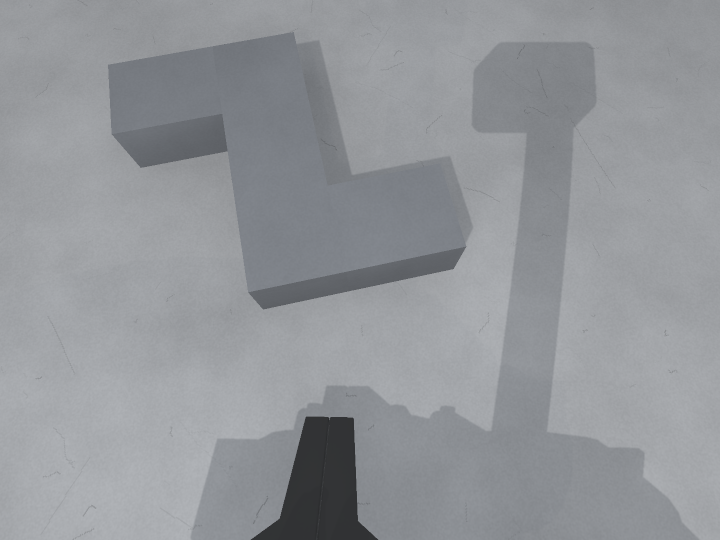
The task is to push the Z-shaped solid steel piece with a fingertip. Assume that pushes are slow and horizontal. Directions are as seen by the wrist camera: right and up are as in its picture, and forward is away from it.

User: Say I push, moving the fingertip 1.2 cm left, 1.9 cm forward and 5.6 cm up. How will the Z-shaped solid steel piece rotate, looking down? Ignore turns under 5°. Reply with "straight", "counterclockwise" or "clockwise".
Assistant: straight

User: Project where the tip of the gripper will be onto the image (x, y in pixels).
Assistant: [296, 241]

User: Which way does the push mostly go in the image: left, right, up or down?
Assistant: up

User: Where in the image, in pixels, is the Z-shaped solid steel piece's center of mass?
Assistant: [278, 165]

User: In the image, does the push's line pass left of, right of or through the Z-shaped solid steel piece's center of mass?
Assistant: Through it
